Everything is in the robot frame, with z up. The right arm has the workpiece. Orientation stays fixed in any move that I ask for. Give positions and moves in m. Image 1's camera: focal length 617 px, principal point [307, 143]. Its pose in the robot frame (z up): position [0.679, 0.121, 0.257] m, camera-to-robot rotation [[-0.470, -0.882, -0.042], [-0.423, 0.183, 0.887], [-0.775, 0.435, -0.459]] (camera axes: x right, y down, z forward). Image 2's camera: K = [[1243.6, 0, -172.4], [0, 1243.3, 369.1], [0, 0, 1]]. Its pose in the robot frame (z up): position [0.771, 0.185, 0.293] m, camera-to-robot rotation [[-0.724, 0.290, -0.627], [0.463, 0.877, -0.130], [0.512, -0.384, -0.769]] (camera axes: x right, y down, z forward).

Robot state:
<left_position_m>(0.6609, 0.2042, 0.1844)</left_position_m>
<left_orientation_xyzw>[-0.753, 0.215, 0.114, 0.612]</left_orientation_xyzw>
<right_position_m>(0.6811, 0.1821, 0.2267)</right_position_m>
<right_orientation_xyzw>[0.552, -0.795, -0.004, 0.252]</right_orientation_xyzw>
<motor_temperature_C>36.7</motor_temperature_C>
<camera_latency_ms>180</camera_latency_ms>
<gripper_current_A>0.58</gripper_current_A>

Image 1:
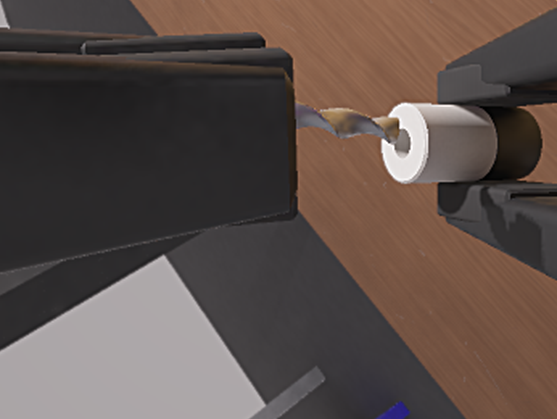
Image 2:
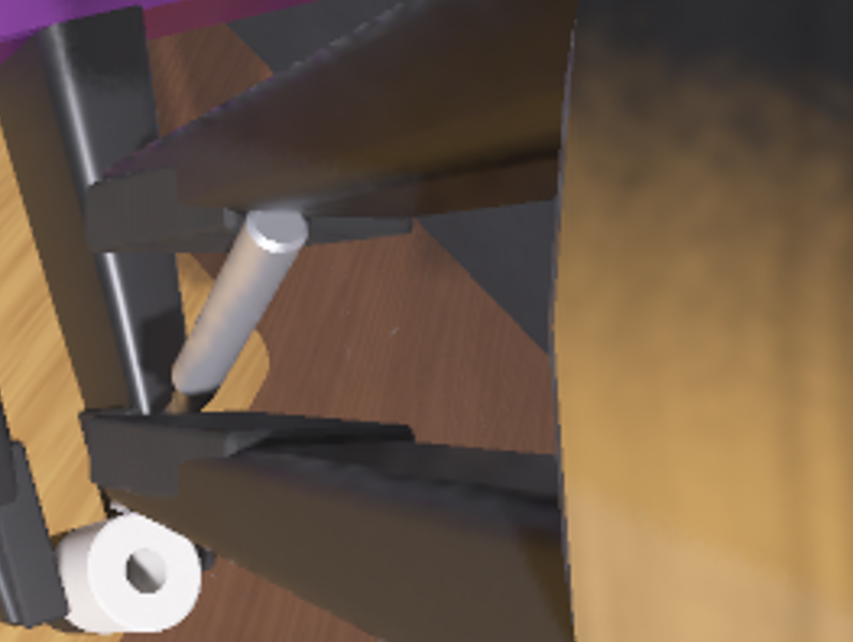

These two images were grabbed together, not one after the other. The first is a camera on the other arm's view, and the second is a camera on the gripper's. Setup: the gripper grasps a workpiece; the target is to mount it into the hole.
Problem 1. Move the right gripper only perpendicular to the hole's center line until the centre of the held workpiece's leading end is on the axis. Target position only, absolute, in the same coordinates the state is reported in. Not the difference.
(0.6808, 0.1899, 0.2269)
